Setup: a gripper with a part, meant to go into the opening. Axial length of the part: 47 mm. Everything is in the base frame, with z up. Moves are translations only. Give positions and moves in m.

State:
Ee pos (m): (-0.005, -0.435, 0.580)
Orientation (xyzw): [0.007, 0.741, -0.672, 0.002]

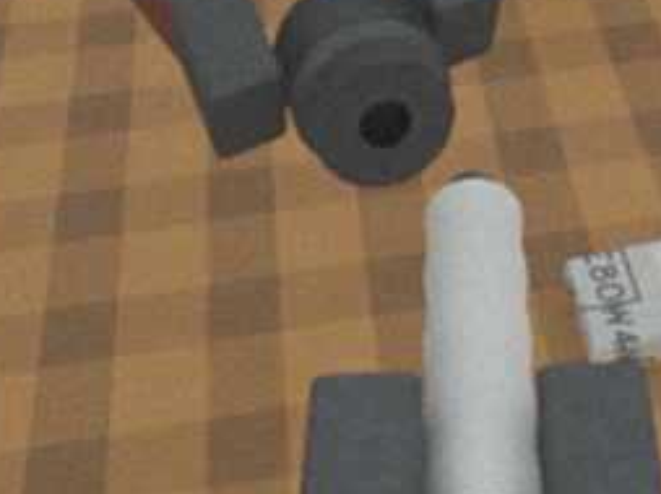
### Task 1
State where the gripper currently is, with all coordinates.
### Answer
(-0.005, -0.435, 0.580)
